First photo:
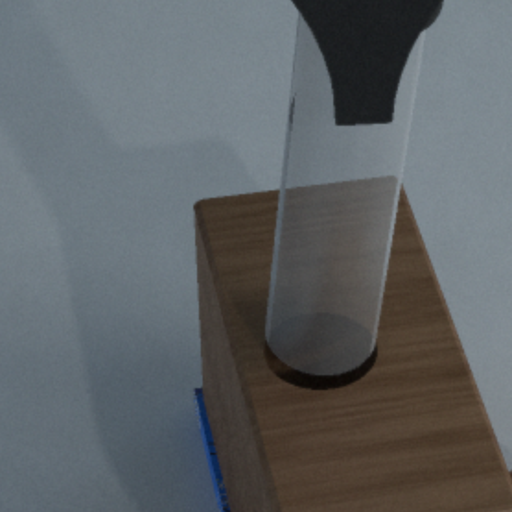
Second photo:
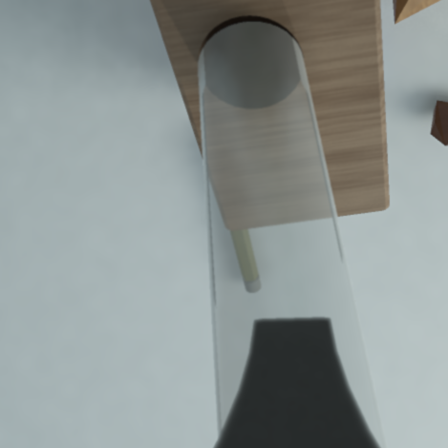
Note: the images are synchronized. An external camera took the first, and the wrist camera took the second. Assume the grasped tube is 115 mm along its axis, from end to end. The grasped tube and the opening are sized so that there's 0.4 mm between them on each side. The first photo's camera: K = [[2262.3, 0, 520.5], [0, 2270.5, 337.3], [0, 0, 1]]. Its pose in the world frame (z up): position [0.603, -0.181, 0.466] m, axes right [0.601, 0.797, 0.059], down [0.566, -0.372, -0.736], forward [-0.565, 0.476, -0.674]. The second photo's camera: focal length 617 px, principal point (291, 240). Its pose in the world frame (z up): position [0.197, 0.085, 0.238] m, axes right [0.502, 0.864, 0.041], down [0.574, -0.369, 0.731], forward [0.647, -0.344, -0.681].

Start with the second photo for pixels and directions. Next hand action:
Swing the grasped tube's back end 5 degrees to the left and 6 degrees toward the viewer, pivoting on its tip. Shift the grasped tube 2 mm away from the viewer. Then guide it straight in.
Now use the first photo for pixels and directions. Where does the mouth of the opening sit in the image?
(320, 350)
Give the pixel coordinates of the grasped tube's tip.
(320, 335)
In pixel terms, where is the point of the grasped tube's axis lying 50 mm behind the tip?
(339, 187)
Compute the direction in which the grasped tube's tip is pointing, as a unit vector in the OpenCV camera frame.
[-0.15, 0.66, 0.74]
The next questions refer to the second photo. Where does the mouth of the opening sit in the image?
(251, 65)
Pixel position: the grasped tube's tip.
(250, 65)
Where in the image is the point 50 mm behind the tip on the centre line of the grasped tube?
(271, 218)
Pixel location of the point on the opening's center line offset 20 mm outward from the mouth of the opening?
(250, 110)
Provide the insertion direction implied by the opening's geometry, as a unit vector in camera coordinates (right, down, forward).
[-0.04, -0.73, 0.68]
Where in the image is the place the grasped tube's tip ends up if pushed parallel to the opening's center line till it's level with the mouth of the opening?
(250, 58)
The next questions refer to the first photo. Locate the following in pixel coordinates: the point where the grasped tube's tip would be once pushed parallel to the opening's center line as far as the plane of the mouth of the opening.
(320, 345)
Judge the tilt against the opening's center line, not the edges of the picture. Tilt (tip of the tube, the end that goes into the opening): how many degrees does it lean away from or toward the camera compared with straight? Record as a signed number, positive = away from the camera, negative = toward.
6°
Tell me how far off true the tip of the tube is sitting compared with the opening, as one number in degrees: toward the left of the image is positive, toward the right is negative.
5°
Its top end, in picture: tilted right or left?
right
